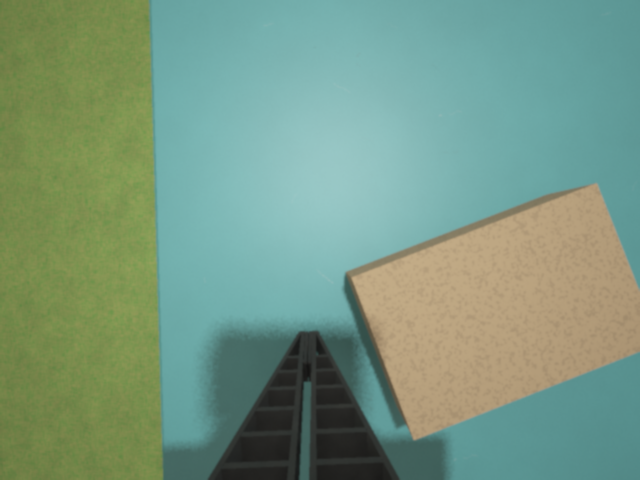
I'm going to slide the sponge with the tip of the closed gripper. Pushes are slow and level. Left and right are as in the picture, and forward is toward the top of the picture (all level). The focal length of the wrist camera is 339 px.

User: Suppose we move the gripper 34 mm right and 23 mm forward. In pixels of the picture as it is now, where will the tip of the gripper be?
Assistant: (381, 290)

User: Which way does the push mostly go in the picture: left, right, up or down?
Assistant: right

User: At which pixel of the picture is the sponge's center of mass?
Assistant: (487, 304)

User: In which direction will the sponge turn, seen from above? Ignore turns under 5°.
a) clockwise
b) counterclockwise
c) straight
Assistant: a

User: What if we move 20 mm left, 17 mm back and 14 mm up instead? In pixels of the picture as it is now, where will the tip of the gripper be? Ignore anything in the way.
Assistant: (259, 387)

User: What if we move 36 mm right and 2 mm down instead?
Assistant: (386, 338)

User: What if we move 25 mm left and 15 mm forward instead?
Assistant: (255, 307)
